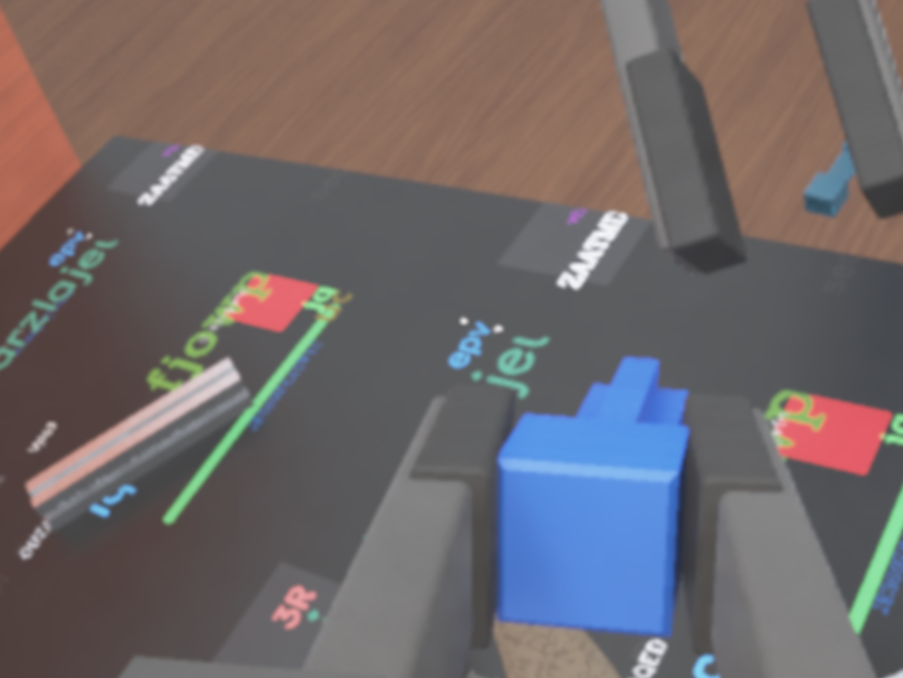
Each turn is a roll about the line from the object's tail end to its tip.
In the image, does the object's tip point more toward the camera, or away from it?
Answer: Away
